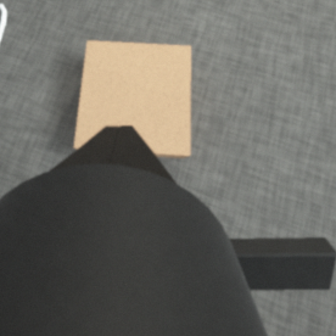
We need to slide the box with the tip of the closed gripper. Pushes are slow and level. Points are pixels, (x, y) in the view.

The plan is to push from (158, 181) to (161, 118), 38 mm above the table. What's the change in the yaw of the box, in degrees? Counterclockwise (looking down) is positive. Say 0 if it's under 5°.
15
